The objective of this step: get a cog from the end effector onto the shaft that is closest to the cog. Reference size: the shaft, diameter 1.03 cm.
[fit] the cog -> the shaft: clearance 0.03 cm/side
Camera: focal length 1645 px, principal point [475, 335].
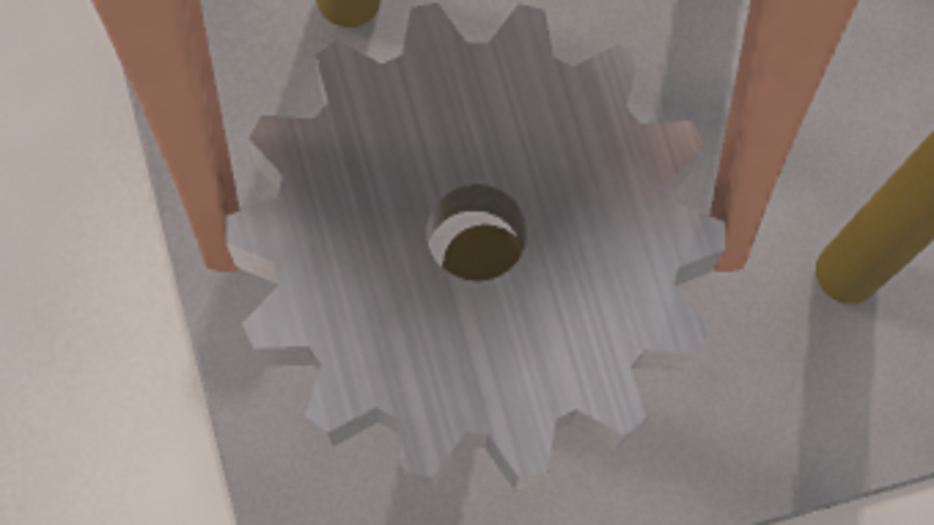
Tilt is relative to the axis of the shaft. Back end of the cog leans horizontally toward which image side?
Left
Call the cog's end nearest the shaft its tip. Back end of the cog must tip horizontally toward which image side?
Right
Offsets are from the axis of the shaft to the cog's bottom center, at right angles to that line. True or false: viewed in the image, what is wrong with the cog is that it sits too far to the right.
False
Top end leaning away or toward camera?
toward
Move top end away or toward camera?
away
